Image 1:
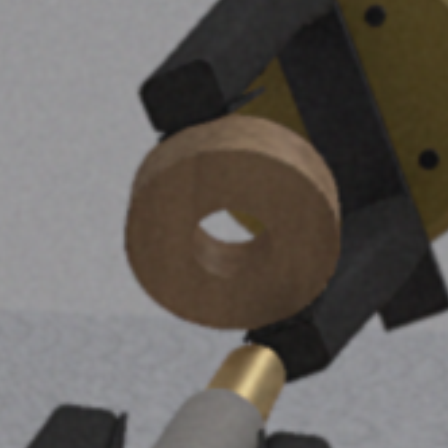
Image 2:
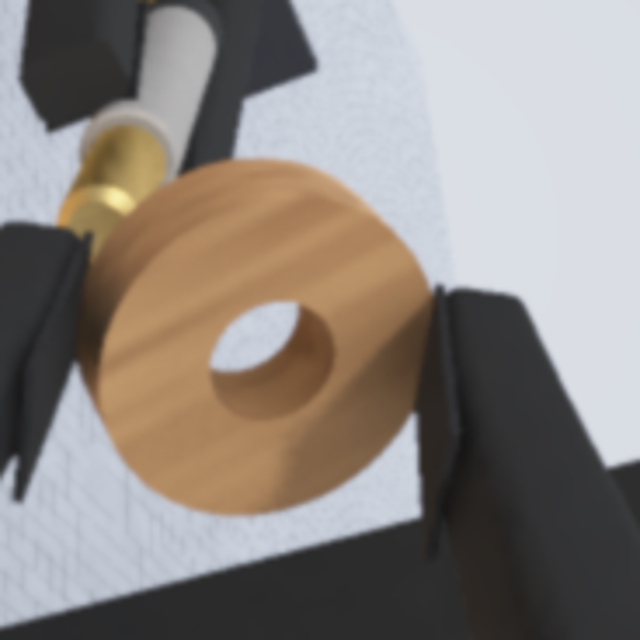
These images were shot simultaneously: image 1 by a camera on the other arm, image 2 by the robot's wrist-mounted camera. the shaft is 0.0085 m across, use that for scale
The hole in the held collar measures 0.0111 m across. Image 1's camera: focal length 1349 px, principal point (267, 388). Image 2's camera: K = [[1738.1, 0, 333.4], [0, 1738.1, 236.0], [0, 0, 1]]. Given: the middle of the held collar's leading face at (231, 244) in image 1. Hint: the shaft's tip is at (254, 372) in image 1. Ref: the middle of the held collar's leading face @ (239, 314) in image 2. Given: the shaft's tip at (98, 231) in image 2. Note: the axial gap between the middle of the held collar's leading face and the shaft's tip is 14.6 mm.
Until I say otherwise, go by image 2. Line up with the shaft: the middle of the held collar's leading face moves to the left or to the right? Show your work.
Leading end at (239, 314), shaft at (98, 231)
Gap along the axis ≈ 14.6 mm
Pushed straight on, it lands at (249, 254)
Its miss has a component of 151.9 px to the right
Scale that way ≈ 10.43 px/mm
Offset = 151.9 / 10.43 = 14.6 mm
Final answer: Left
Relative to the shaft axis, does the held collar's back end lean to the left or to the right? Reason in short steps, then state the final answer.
Leading end at (239, 314)
10 mm back along its center line: (275, 365)
If it were straight, that would be at (230, 362)
The difference has a component of 44.3 px to the right
At about 11.97 px/mm, that's 44.3 / 11.97 = 3.7 mm
Its back end leans asin(3.7 / 10) = 22° that way, so its leading end points to the left
Final answer: Right
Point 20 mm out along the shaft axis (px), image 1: (278, 330)
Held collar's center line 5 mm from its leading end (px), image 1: (232, 225)
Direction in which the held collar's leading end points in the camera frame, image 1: [-0.01, 0.63, -0.78]
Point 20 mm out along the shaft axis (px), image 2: (64, 313)
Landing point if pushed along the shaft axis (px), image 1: (210, 269)
